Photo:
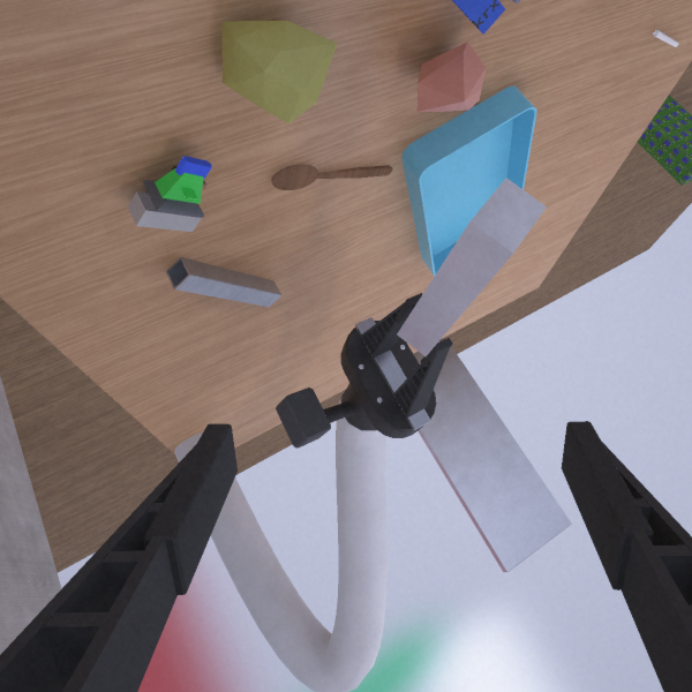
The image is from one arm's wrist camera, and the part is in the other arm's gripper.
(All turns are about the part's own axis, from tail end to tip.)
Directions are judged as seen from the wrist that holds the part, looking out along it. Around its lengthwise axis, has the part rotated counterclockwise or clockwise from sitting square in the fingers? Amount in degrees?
Clockwise, 24 deg
